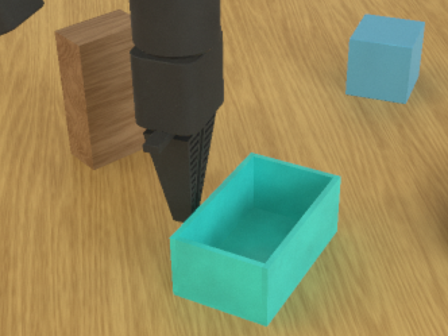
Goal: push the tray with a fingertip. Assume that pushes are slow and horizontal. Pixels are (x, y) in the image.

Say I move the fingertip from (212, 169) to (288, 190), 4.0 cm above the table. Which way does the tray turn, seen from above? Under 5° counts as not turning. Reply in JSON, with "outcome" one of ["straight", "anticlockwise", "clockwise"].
{"outcome": "clockwise"}
